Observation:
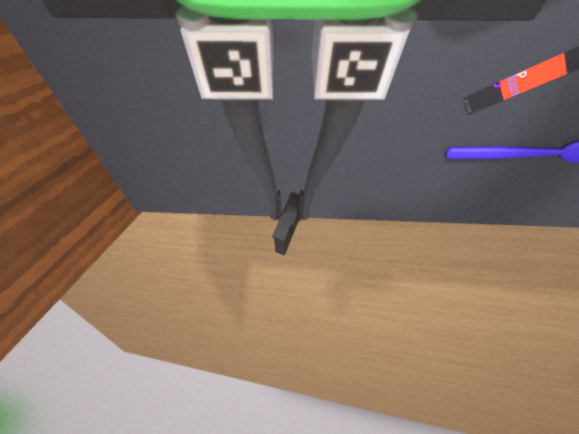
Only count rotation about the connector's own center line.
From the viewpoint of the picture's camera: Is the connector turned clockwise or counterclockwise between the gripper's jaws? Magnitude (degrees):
21 degrees clockwise
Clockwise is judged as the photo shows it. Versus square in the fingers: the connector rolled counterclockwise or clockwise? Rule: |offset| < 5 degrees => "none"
Clockwise
